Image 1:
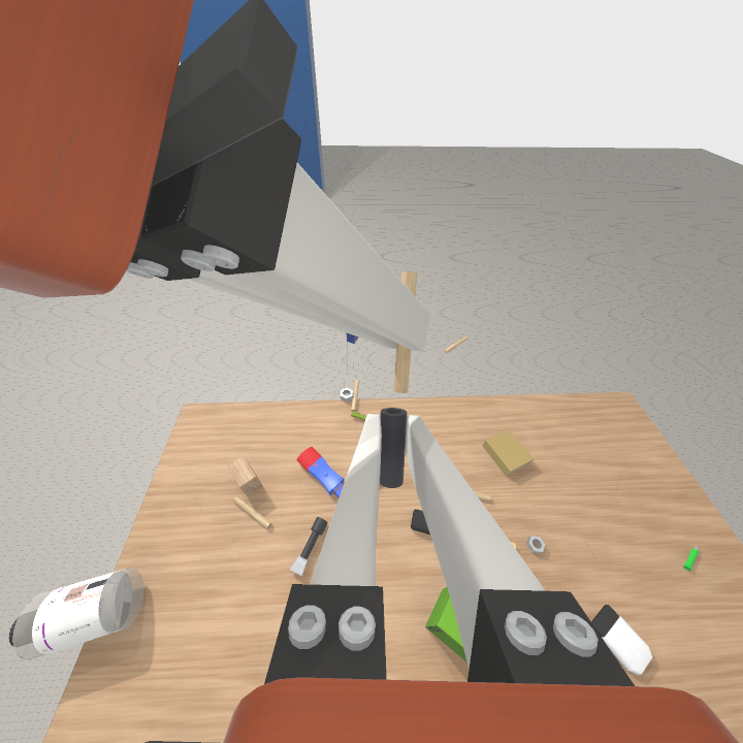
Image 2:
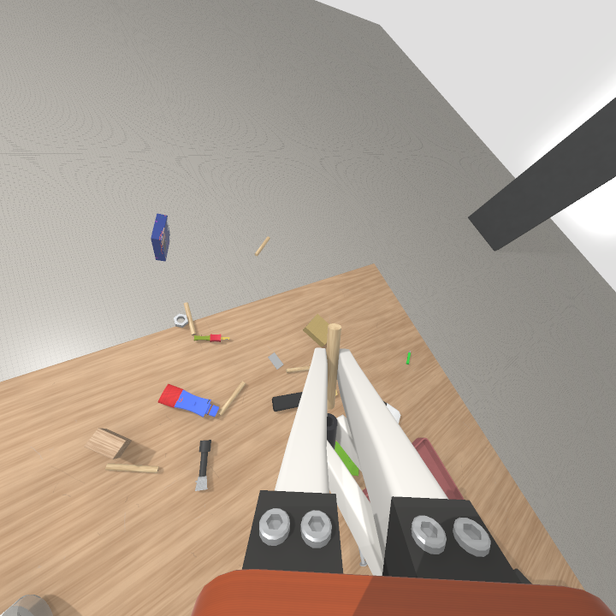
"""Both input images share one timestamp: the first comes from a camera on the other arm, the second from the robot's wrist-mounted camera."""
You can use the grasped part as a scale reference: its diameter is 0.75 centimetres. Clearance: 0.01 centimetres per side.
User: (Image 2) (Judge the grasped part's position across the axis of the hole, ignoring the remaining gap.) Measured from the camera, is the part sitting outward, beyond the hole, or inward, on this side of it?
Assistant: Outward

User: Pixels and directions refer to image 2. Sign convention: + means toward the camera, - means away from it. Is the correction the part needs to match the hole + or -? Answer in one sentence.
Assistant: The correction is +.
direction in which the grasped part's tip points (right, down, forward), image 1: [-0.06, 0.99, 0.13]
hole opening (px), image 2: (327, 421)

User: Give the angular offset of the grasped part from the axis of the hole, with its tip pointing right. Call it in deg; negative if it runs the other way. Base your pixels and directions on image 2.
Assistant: 0

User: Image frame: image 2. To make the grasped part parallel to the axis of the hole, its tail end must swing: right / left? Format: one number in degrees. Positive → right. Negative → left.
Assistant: 0
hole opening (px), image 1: (393, 411)
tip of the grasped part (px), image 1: (400, 391)
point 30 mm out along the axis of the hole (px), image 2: (330, 387)
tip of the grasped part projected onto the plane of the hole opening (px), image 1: (399, 409)
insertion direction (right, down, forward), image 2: [-0.02, 0.88, 0.48]
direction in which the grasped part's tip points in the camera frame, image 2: [-0.02, 0.91, 0.42]

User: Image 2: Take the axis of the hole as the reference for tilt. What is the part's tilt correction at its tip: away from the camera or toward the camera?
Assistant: The tip needs 4° away from the camera.
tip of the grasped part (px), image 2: (328, 405)
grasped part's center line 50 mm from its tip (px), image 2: (333, 339)
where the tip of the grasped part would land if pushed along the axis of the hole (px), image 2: (328, 414)
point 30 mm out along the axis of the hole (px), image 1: (396, 352)

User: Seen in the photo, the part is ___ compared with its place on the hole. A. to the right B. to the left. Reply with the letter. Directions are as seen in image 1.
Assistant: A

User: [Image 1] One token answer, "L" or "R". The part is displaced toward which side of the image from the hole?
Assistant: R

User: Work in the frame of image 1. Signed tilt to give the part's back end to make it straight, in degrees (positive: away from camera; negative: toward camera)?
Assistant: -3°

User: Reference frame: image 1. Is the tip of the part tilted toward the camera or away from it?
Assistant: toward

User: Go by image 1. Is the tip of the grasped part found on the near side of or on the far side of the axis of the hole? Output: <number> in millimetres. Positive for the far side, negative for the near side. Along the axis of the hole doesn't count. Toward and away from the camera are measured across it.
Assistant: 4

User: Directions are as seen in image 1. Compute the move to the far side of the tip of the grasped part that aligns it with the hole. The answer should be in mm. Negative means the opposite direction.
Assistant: -4
